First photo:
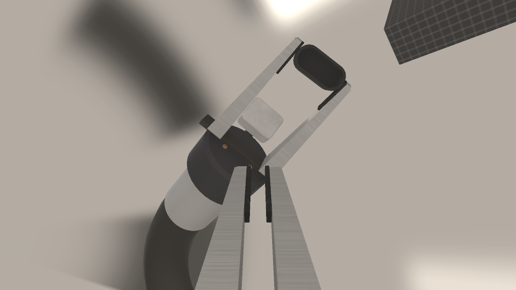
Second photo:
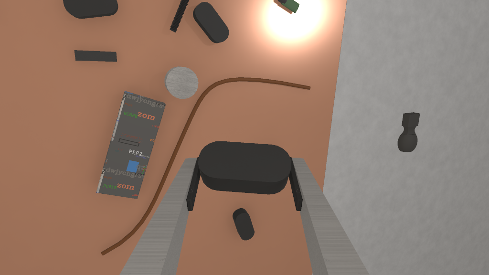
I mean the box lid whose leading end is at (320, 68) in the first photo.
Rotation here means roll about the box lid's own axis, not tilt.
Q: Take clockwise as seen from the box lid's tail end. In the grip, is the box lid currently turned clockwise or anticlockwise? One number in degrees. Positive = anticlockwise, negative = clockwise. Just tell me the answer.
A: -4

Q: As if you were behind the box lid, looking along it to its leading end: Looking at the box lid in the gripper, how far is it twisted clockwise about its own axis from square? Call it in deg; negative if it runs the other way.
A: 4

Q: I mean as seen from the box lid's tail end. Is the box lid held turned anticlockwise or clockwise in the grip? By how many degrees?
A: 4 deg clockwise

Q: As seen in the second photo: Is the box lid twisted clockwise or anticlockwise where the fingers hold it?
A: Clockwise
